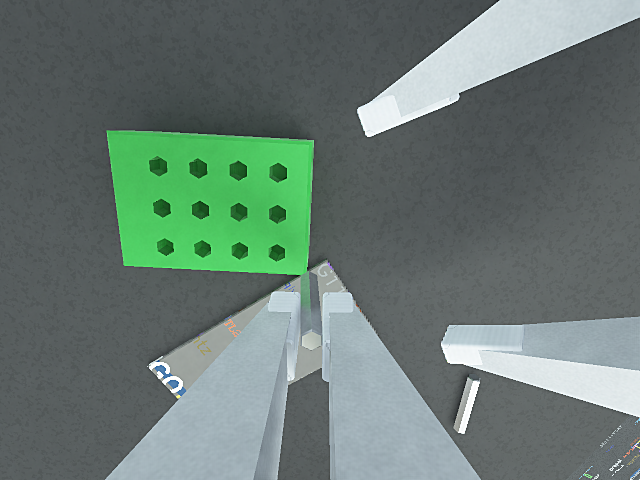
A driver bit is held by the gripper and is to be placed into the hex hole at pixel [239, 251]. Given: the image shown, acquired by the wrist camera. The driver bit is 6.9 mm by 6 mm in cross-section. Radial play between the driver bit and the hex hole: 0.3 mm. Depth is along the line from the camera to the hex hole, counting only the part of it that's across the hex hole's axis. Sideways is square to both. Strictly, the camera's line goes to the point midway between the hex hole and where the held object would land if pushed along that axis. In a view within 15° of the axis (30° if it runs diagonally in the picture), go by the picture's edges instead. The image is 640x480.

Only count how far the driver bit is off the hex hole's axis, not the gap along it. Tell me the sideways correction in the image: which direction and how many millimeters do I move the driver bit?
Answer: Left, 28.0 mm
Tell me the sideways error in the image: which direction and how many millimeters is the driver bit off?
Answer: Right, 28.0 mm
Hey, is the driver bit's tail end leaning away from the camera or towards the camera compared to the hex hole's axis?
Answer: away
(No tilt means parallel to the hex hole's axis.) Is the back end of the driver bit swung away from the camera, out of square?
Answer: Yes
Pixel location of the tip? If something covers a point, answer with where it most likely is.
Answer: (308, 278)
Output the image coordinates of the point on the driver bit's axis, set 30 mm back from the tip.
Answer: (311, 328)
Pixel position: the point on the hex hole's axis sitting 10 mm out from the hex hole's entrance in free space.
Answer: (233, 260)
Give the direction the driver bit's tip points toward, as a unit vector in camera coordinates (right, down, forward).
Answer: [-0.05, -0.35, 0.93]
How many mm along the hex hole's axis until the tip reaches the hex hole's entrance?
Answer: 13.5 mm
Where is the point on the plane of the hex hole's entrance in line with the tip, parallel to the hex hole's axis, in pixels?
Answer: (310, 265)
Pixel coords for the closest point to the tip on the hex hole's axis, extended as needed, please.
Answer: (231, 263)
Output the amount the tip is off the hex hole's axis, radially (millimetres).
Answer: 28.4 mm
